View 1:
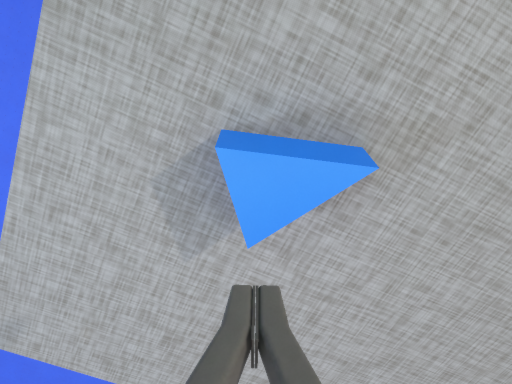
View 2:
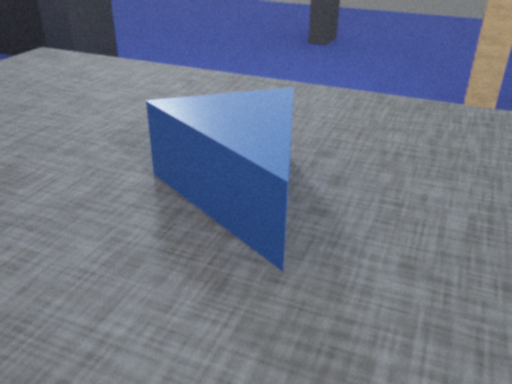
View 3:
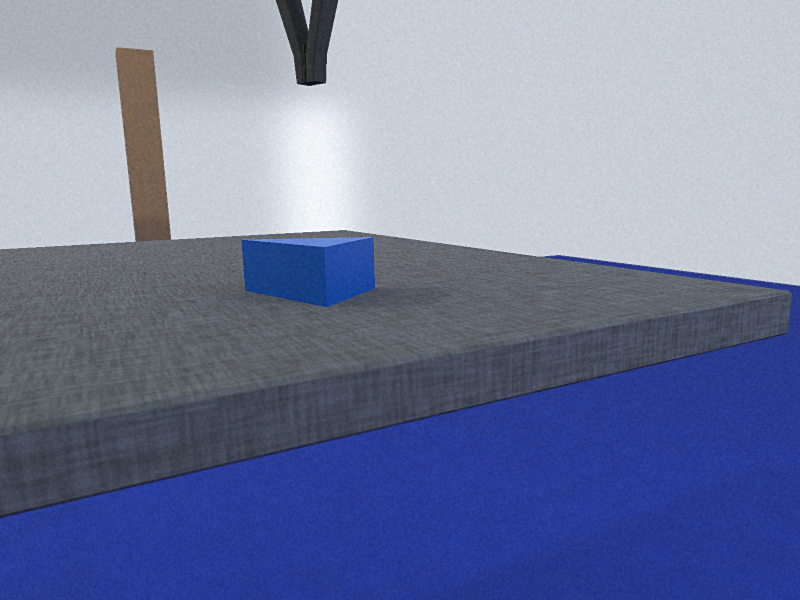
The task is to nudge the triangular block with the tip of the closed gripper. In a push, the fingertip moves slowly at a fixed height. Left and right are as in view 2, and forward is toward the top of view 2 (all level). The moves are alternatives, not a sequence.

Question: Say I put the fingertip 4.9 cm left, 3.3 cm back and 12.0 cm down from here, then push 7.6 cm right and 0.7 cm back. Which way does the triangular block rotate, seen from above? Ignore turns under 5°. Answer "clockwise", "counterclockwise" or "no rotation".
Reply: counterclockwise

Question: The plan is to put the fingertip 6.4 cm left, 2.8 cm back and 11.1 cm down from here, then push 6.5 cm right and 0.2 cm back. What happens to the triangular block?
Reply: It slides, and turns counterclockwise by about 25° (seen from above).

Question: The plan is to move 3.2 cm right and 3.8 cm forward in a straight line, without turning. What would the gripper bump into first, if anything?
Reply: Nothing
